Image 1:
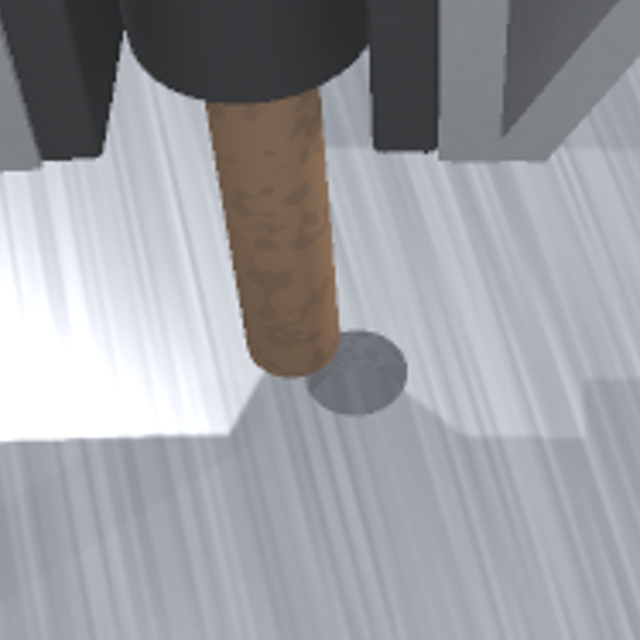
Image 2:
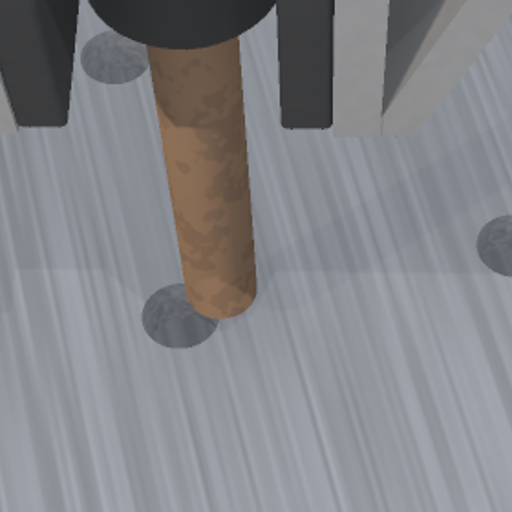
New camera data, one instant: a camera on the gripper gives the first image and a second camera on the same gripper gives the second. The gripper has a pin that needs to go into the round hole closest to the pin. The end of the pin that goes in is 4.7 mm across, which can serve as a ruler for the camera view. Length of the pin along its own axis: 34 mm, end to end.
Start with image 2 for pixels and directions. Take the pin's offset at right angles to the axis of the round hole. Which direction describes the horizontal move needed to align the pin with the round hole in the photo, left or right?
Left
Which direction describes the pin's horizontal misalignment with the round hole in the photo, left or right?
Right
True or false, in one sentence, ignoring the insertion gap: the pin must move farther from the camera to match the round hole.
True, it must move farther from the camera.
